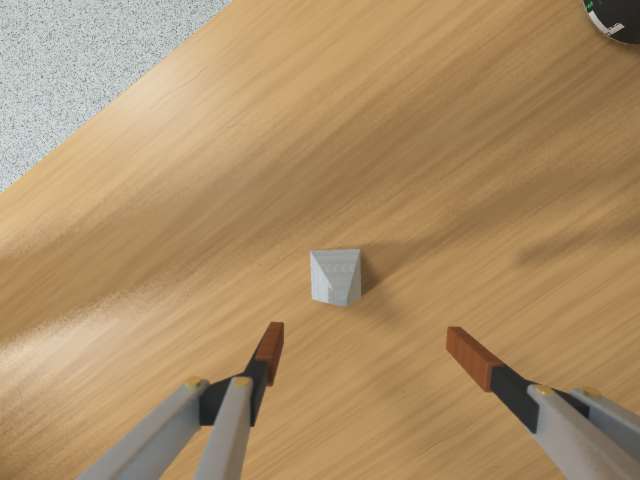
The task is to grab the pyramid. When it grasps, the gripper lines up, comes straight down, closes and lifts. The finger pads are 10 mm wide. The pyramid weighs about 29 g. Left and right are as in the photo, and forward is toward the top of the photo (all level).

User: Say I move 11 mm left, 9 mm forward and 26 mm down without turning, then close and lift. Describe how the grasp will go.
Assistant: It's held firmly, and lifts cleanly.

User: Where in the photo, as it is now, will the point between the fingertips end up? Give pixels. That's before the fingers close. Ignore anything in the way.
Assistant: (340, 302)
